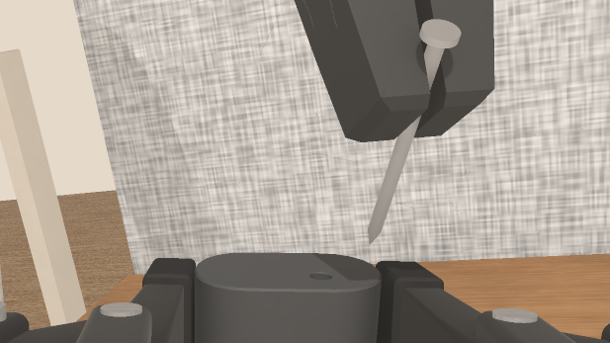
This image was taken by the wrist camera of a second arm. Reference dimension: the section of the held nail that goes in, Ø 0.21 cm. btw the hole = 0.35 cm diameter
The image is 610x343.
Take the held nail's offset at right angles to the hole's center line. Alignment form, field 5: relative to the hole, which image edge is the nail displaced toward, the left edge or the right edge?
Right edge
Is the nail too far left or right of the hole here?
right
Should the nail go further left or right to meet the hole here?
left
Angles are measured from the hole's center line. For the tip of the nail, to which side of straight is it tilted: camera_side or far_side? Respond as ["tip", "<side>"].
["tip", "far_side"]
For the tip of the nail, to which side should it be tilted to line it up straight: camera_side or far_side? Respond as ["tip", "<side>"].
["tip", "camera_side"]
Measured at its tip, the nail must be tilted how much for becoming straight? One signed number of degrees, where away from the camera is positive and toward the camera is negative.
-30.9°
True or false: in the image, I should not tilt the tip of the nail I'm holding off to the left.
True
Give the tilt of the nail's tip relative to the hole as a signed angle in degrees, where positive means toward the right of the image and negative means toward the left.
-8.5°
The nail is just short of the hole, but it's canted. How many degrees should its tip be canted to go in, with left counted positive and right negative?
-8.5°
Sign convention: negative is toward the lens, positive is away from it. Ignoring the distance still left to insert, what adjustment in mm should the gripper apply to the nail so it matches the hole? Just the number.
-4
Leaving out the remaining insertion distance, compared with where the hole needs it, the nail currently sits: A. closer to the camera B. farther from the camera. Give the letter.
B
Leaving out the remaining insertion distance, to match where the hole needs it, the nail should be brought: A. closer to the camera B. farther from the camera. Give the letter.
A
